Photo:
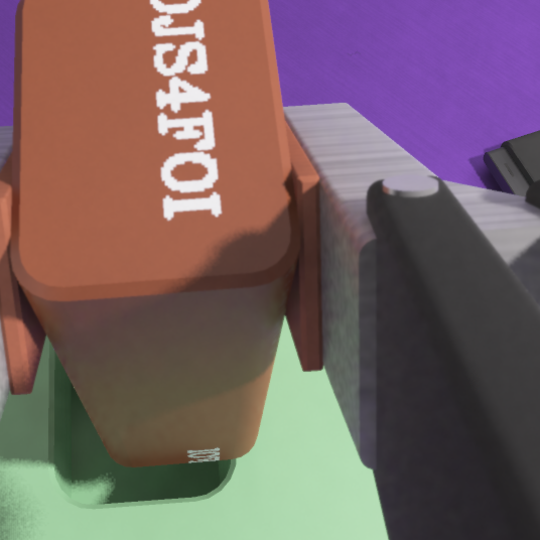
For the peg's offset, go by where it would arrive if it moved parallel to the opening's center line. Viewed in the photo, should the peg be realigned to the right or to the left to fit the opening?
Left
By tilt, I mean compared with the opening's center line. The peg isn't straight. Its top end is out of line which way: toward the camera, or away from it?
toward
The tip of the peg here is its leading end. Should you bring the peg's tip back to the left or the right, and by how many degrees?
The left, 2.6°
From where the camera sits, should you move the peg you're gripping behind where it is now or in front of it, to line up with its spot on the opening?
In front
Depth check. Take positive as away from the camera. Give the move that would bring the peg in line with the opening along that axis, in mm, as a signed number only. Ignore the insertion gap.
-3.3
